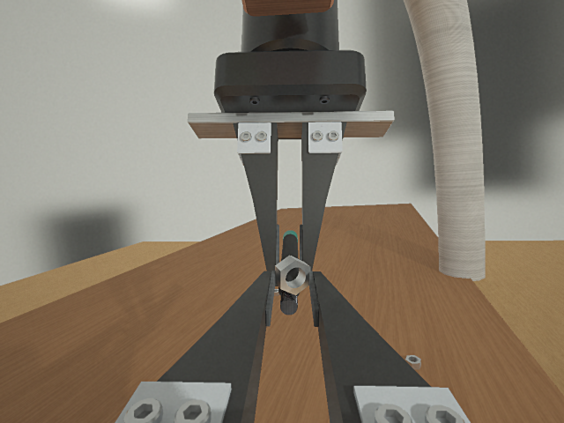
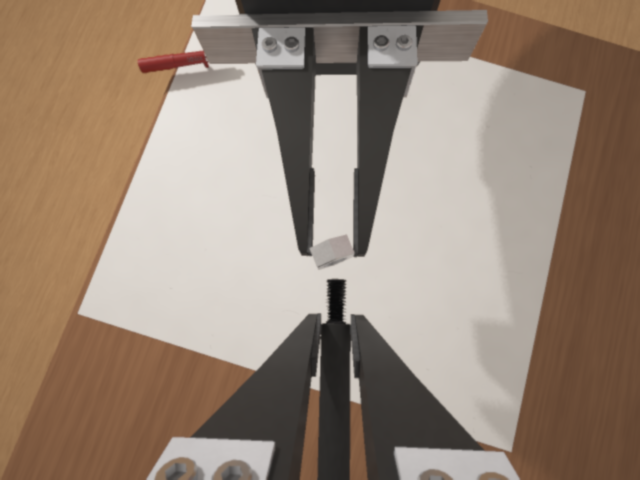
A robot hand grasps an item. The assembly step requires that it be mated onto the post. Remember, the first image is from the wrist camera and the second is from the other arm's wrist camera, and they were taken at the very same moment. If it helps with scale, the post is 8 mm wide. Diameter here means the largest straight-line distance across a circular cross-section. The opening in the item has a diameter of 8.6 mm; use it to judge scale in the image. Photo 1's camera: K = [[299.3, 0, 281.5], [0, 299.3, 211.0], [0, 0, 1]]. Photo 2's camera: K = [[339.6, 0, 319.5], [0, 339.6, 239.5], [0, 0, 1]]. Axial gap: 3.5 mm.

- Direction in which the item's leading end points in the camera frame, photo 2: [0.35, 0.92, -0.19]
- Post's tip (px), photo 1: [288, 307]
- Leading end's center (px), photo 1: [289, 271]

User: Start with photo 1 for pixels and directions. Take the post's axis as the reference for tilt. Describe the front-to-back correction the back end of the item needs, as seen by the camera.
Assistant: Leaning away from the camera

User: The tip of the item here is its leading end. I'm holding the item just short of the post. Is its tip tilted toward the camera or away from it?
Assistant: Away from the camera.
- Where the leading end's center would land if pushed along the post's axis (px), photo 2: [335, 272]

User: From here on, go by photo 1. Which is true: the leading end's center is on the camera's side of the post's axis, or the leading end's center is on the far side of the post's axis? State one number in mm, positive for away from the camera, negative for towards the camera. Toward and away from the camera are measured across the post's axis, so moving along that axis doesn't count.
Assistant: -18.4

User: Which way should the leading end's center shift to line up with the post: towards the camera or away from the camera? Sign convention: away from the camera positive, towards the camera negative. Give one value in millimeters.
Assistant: 18.4
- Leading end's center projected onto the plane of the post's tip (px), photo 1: [289, 268]
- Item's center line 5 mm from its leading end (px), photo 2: [330, 248]

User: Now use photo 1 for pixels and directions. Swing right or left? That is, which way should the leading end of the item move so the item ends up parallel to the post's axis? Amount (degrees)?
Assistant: 21.9 degrees right

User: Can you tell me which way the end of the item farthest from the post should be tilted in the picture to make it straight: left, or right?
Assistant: Left
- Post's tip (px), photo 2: [336, 279]
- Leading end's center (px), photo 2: [335, 262]
